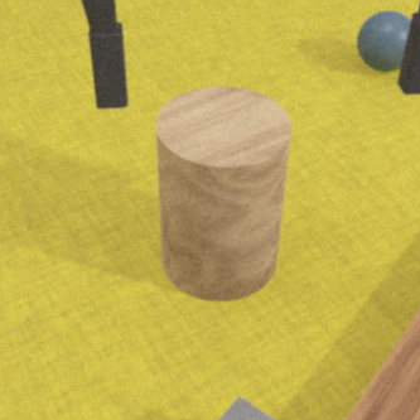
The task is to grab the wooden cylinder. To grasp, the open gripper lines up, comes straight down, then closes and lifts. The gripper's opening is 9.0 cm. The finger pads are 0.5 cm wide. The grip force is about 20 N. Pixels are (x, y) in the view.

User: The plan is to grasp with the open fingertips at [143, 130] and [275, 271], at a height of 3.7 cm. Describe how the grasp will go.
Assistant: It's held firmly, and lifts cleanly.
